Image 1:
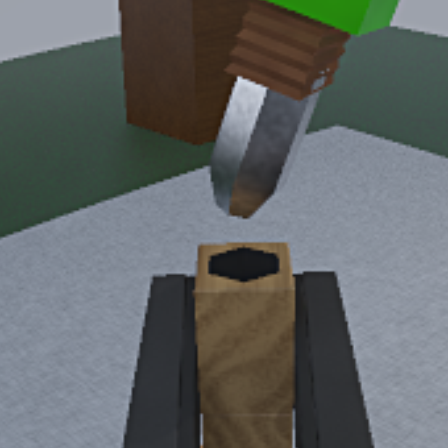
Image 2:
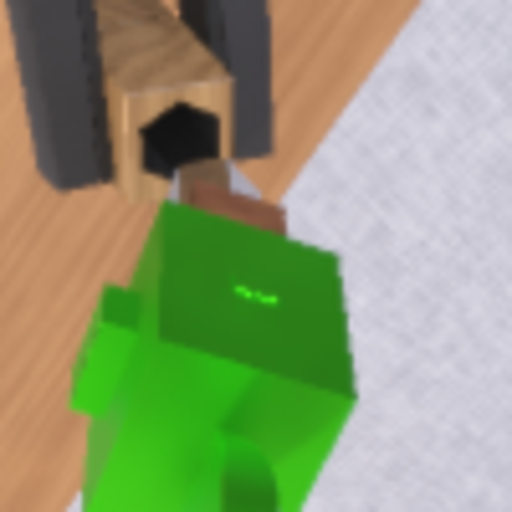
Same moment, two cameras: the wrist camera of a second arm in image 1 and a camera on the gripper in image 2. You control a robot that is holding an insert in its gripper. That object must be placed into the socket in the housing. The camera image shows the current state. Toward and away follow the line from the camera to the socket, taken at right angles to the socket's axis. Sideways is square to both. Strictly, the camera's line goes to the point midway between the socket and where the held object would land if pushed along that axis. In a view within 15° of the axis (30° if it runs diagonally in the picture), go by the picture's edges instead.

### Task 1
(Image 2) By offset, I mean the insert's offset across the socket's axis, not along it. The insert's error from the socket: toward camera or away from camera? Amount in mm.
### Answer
Away from camera, 1.5 mm.

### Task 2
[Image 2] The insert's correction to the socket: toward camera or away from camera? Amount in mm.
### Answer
Toward camera, 1.5 mm.

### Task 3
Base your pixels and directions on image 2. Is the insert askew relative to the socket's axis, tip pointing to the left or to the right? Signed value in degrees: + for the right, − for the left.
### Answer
16

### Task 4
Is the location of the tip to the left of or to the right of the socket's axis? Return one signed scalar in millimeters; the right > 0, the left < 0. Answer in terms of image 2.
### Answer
0.3

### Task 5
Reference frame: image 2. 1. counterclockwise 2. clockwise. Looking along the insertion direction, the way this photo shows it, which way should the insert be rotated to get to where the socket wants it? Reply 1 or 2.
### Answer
1

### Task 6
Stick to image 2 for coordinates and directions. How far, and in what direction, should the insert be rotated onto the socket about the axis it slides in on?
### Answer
21 degrees counterclockwise
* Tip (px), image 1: (235, 209)
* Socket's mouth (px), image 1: (243, 263)
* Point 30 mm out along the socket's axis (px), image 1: (239, 66)
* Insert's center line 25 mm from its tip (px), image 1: (292, 49)
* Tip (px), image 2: (211, 178)
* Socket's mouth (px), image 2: (180, 143)
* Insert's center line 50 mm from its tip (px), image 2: (213, 415)
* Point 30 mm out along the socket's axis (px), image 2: (266, 256)
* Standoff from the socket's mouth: 8.4 mm
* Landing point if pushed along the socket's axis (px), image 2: (188, 149)
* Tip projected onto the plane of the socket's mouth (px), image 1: (236, 260)
